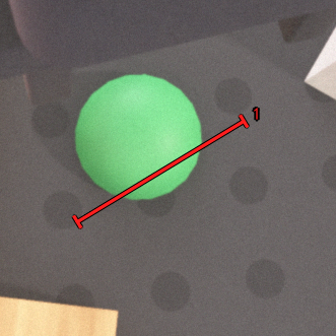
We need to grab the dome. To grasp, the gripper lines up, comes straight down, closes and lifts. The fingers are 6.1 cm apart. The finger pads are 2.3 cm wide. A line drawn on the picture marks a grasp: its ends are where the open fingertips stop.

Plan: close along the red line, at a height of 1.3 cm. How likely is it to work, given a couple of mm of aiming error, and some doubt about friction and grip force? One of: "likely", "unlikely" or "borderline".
unlikely
